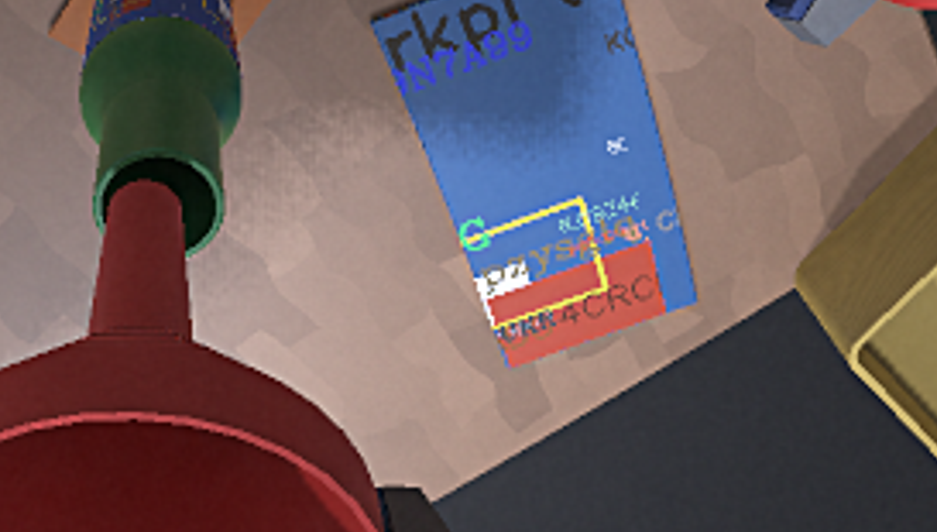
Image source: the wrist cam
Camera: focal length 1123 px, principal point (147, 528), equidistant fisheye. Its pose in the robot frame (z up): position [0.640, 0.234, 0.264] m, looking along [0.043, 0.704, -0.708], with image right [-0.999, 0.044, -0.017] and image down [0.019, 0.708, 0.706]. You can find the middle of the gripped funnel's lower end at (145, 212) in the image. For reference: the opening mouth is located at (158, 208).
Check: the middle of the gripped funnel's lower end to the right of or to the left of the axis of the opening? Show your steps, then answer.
Leading end at (145, 212), opening at (158, 208)
Gap along the axis ≈ 1.7 mm
Pushed straight in, it lands at (145, 207)
Its miss has a component of 13.6 px to the left
Scale that way ≈ 6.25 px/mm
Offset = 13.6 / 6.25 = 2.2 mm
Answer: Left
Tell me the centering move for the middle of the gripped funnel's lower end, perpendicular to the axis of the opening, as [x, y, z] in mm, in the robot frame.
[-2.2, 0.2, 0.0]
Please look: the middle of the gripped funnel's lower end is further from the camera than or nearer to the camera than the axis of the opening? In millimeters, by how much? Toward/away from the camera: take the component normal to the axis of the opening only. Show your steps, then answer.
Leading end at (145, 212), opening at (158, 208)
Gap along the axis ≈ 1.7 mm
Pushed straight in, it lands at (145, 207)
Its miss has a component of 0.2 px nearer to the camera
Scale that way ≈ 5.42 px/mm
Offset = 0.2 / 5.42 = 0.0 mm
Answer: 0.0 mm
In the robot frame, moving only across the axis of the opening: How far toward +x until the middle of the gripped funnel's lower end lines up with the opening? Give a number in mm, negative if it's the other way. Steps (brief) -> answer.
Move to the right ≈ 2.2 mm, along [-1.00, 0.07, 0.00]
Move further from the camera ≈ 0.0 mm, along [0.07, 1.00, 0.00]
x: 2.2 × -1.0 + 0.0 × 0.07 = -2.2 mm
Answer: -2.2
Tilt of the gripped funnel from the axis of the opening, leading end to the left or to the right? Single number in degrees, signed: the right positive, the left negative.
0
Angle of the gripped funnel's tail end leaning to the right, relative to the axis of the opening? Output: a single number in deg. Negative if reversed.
0
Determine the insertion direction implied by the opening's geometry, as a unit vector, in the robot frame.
[0.00, 0.00, -1.00]
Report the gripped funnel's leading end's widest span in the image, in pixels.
73 px
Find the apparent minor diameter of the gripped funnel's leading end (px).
63 px
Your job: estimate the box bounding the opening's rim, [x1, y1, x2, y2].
[101, 157, 216, 257]
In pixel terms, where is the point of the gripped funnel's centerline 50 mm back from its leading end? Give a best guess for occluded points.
(137, 408)
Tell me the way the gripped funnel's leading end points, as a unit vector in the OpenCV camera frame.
[0.02, -0.71, 0.71]
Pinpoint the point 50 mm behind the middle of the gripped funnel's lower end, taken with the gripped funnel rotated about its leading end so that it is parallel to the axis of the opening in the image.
(137, 408)
